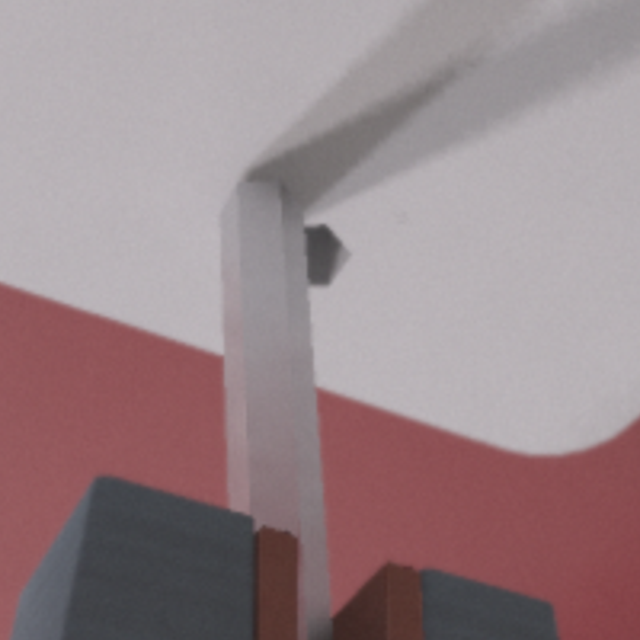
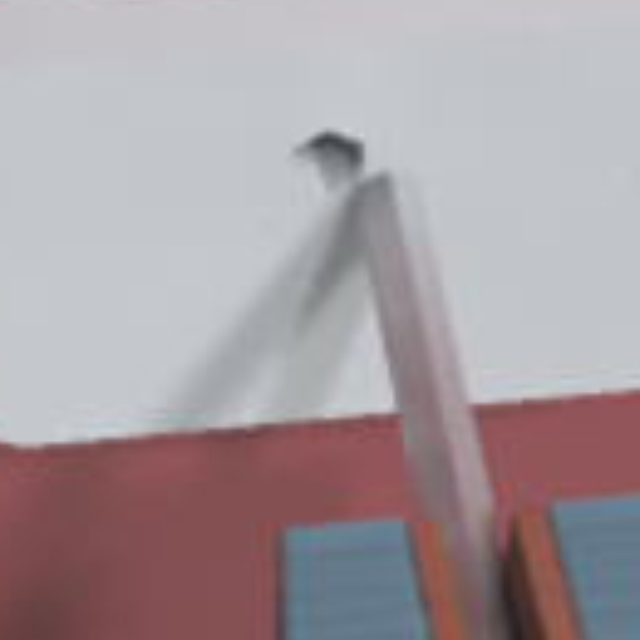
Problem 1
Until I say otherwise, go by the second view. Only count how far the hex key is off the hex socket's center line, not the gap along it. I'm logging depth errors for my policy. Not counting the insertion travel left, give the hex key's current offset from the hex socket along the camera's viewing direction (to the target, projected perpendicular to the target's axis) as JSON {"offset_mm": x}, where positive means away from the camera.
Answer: {"offset_mm": 3.0}

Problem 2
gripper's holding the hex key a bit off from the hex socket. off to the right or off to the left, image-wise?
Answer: to the right

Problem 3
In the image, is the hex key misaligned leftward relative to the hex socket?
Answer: No

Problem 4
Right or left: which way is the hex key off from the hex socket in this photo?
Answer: It's off to the right.

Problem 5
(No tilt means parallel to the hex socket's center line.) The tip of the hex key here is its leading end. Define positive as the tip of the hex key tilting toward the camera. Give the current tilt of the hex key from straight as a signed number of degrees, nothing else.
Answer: 5.3

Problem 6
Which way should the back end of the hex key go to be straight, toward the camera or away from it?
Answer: Toward the camera, by 5.3°.
